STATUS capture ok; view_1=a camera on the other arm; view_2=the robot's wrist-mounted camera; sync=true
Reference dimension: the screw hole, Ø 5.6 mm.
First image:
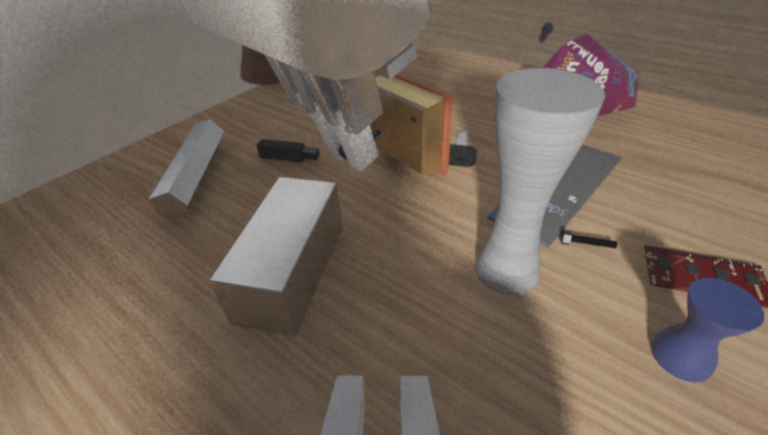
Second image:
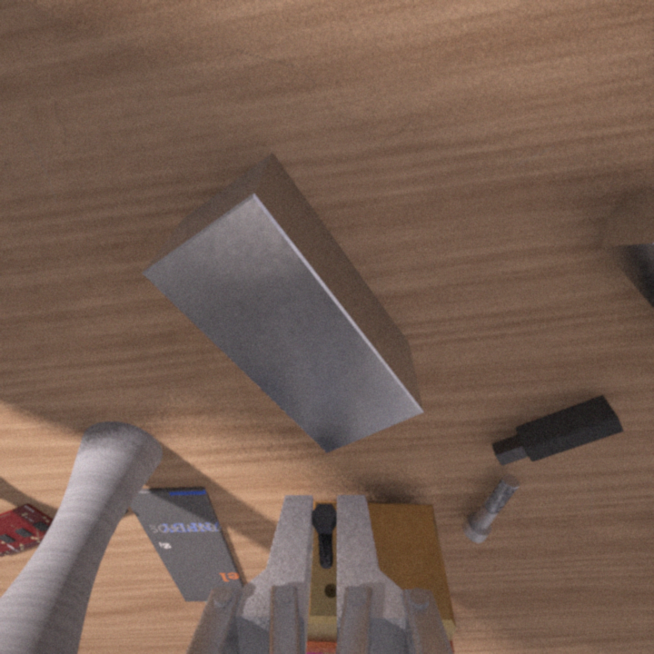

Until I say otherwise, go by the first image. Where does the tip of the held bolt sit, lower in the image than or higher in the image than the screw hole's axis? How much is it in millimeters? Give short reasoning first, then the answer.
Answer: Tip at (380, 132), screw hole at (413, 119)
Gap along the axis ≈ 31.2 mm
Pushed straight in, it lands at (416, 114)
Its miss has a component of 3.3 px up in the image
Scale that way ≈ 1.57 px/mm
Offset = 3.3 / 1.57 = 2.1 mm
=> 2.1 mm higher
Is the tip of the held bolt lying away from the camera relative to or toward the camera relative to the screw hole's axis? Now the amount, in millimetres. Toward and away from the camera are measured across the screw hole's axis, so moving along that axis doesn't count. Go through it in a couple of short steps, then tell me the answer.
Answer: The first image: tip at (380, 132), screw hole at (413, 119)
The second image: tip at (326, 562), screw hole at (331, 590)
Let g be the gap along the axis, d the offset away from the first image's camera, and s the offset downward in the first image
s ≈ -2.1 mm
In the first image it looks 21.4 mm out along the axis: 0.78 g + 0.62 d = 21.4
In the second image it looks -2.2 mm across the axis (right is positive): 0.77 d - 0.64 s = -2.2
Solving: g = 31.1 mm, d = -4.6 mm
=> 4.6 mm toward
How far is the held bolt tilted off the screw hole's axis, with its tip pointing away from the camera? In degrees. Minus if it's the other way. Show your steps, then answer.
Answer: Tip at (380, 132)
30 mm back along its center line: (342, 152)
If it were straight, that would be at (341, 152)
The difference has a component of 0.8 px toward the camera
At about 0.82 px/mm, that's 0.8 / 0.82 = 1.0 mm
Its tail end leans asin(1.0 / 30) = 2° that way, so its tip points away from the camera
=> 2
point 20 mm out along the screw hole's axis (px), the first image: (391, 131)
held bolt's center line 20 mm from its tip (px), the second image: (325, 531)
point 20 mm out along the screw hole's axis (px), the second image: (332, 565)
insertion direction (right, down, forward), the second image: [-0.02, 0.82, 0.58]
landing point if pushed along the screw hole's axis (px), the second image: (324, 602)
